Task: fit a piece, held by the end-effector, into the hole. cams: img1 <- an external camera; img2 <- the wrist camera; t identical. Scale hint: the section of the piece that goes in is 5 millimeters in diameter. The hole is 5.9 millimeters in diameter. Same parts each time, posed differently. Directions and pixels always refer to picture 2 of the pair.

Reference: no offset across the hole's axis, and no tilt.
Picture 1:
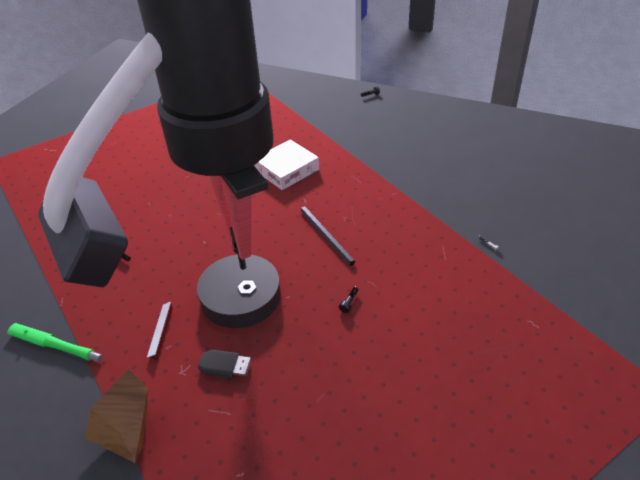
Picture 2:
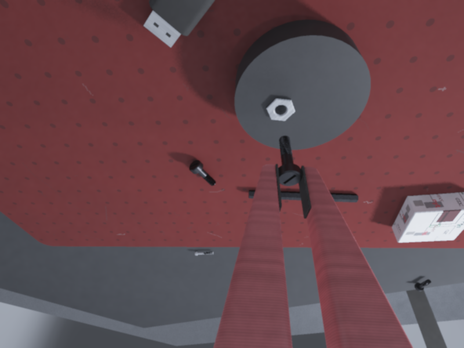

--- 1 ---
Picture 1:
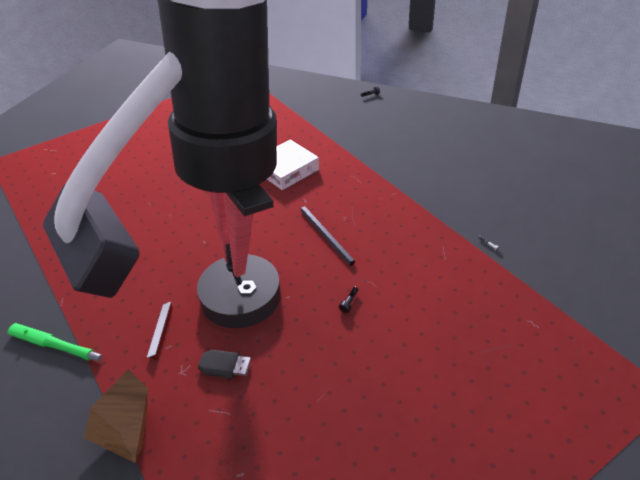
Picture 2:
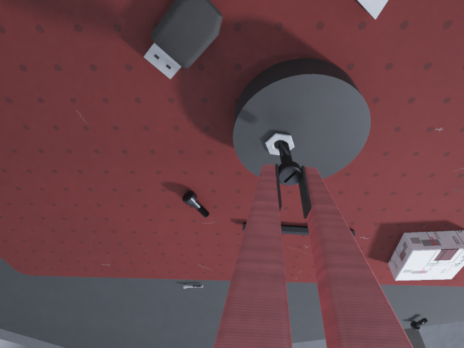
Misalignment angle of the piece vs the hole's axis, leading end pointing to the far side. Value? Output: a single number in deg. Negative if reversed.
6

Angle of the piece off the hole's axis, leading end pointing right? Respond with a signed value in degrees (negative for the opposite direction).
-2

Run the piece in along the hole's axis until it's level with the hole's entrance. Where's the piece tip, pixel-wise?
(282, 136)

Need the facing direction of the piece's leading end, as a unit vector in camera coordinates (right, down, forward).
[0.03, -0.61, 0.79]
